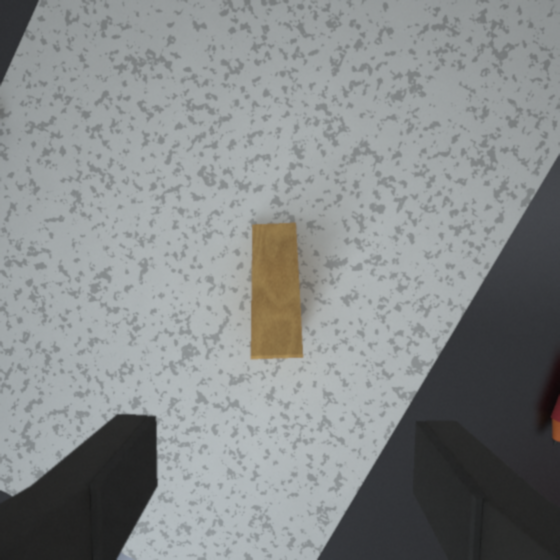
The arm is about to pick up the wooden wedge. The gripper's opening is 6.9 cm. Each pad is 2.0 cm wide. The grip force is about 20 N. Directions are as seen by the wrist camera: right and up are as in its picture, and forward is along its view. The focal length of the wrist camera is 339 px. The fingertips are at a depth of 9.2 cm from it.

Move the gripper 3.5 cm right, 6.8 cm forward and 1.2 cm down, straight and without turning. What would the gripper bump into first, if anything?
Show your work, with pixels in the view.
Path of the gripper's tip: (284, 453) to (358, 404)
Height above the table: 14.4 cm to 7.6 cm
Nothing is in the way.
Answer: Nothing
